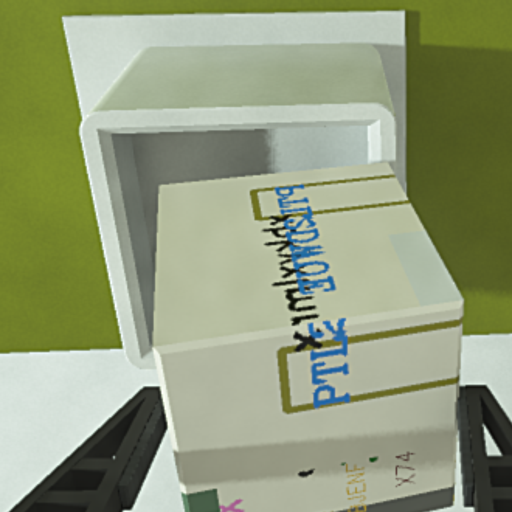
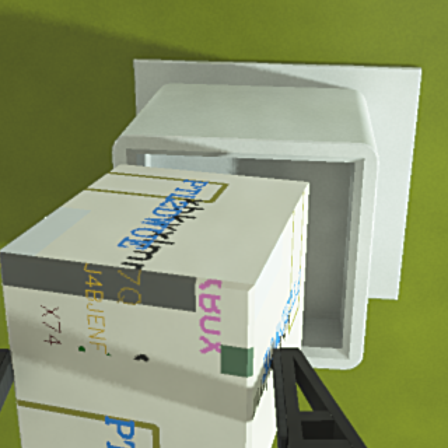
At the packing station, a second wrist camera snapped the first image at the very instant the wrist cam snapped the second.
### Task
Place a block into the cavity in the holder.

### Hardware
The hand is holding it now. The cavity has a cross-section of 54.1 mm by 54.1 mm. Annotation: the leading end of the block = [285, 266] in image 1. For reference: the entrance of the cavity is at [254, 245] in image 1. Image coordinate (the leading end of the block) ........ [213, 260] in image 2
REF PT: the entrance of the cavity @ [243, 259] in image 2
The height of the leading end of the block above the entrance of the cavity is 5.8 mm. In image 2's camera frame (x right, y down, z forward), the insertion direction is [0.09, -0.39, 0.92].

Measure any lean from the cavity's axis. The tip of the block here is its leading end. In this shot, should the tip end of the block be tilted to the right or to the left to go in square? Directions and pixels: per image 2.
It should be tilted to the left.

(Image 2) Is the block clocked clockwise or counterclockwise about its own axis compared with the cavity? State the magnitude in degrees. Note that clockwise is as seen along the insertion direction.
0°

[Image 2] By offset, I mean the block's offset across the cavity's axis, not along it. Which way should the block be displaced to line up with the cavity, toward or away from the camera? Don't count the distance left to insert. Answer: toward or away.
away

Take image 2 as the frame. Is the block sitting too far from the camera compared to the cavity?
No

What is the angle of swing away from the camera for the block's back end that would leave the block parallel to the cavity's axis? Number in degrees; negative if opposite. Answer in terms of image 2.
1

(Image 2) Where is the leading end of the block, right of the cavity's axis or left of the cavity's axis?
left

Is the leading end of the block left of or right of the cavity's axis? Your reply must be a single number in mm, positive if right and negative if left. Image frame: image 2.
-7
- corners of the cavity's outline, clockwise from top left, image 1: [108, 137], [371, 128], [376, 336], [148, 351]
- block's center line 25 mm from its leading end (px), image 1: [300, 333]
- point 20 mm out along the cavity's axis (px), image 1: [246, 292]
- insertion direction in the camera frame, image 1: [-0.13, -0.45, 0.89]
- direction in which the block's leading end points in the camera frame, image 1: [-0.28, -0.47, 0.84]
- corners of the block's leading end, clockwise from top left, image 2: [125, 166], [305, 184], [297, 350], [133, 326]
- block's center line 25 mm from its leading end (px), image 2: [180, 307]
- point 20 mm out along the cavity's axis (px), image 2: [234, 299]
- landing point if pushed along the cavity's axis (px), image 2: [216, 249]
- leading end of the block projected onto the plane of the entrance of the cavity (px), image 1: [286, 253]

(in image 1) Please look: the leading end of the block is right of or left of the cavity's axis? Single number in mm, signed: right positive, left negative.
7
